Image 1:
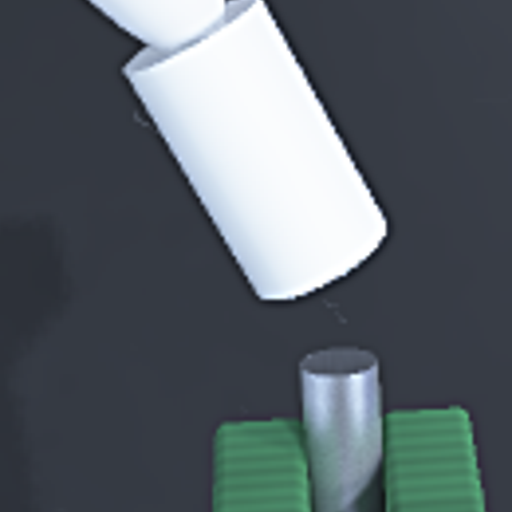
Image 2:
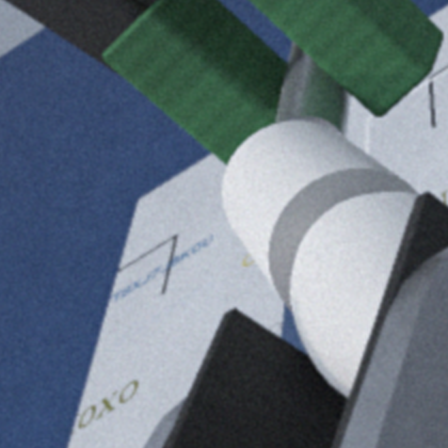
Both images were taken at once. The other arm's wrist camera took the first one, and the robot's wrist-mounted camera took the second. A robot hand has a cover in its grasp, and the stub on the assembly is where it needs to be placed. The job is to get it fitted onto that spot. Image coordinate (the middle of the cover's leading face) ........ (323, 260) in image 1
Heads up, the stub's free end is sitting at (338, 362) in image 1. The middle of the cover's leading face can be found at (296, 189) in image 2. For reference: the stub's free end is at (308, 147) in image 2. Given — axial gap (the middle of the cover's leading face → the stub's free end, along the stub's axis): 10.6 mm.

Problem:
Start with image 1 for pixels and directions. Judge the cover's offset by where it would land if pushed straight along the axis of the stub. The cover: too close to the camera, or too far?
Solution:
Too close
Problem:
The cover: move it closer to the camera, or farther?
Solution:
Farther
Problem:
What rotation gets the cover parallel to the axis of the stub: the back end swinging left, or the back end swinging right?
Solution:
right
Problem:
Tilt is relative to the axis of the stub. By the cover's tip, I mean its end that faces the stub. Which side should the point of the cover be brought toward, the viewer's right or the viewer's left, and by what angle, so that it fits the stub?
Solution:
The viewer's left, 25°
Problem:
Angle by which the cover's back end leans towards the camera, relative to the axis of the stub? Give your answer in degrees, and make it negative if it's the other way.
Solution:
+1
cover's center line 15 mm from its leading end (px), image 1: (243, 122)
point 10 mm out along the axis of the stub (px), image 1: (332, 263)
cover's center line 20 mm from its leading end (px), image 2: (344, 238)
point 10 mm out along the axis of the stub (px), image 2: (300, 198)
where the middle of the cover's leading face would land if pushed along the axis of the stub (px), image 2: (305, 136)
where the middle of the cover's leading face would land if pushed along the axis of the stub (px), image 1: (330, 367)
